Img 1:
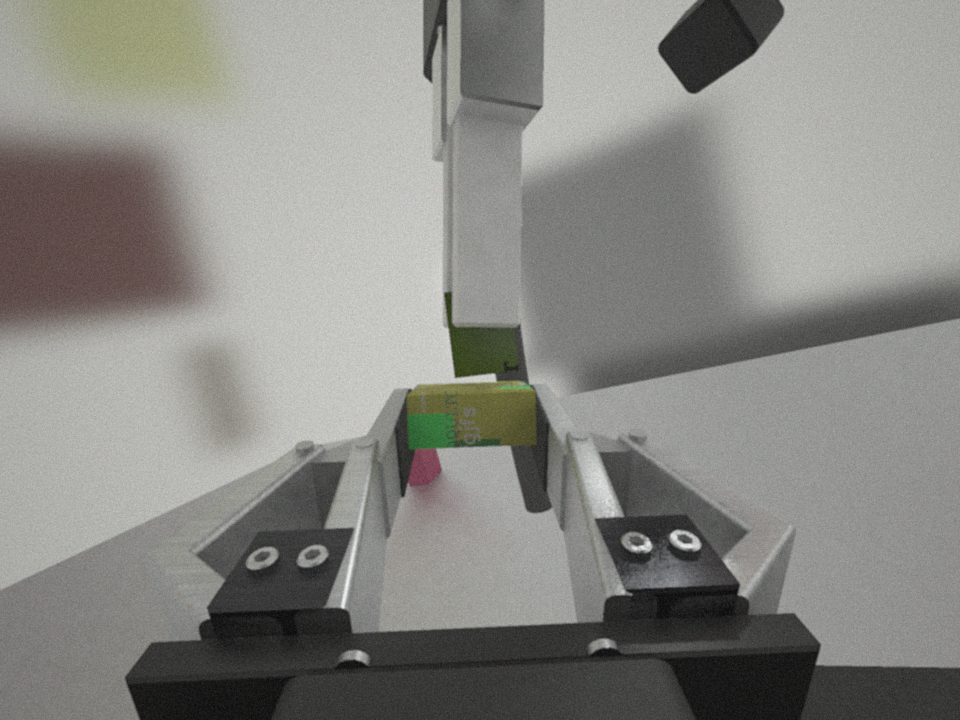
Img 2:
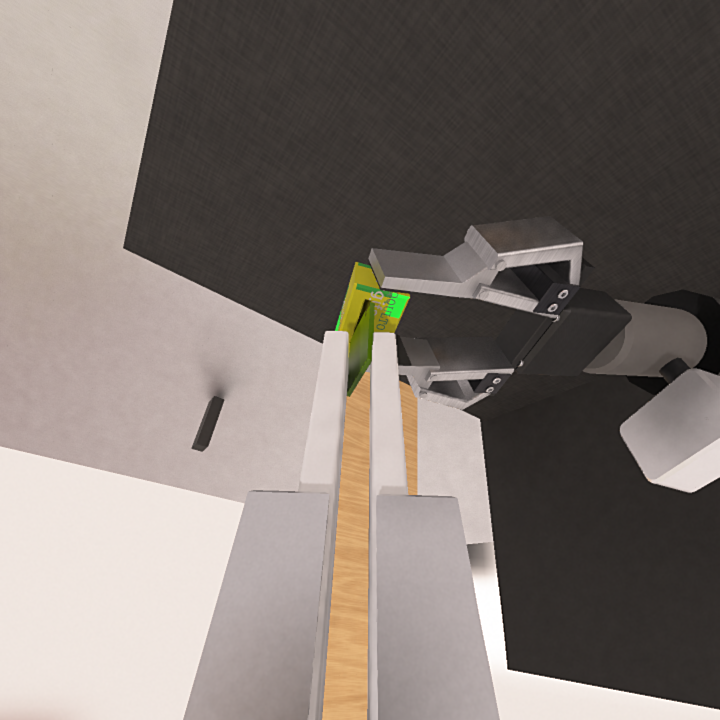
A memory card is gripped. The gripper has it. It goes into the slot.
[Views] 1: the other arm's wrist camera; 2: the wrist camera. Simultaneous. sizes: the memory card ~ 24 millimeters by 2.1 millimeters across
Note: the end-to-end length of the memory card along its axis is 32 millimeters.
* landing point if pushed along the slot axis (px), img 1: (487, 384)

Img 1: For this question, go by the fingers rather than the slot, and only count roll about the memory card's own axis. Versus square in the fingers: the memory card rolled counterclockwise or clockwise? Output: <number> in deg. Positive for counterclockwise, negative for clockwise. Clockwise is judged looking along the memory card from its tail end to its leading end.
-20
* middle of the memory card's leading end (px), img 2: (362, 322)
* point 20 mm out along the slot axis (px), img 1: (476, 330)
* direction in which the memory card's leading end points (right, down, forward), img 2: [0.04, -0.73, 0.68]

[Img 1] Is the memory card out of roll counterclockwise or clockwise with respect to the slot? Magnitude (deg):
5° clockwise
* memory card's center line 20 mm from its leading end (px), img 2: (359, 355)
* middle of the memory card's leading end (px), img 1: (486, 374)
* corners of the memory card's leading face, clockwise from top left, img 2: (370, 301), (374, 303), (354, 340), (350, 339)

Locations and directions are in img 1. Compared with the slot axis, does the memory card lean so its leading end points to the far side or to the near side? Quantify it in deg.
0°
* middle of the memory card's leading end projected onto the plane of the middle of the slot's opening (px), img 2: (362, 317)
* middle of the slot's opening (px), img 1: (478, 384)
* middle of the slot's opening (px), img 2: (360, 323)

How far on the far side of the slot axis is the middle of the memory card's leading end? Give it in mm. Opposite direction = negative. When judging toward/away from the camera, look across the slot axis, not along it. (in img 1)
0.2
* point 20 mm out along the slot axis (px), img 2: (359, 352)
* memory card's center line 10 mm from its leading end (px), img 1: (483, 347)

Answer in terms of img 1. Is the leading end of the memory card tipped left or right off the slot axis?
right

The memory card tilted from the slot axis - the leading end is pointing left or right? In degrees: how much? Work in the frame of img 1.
5° right
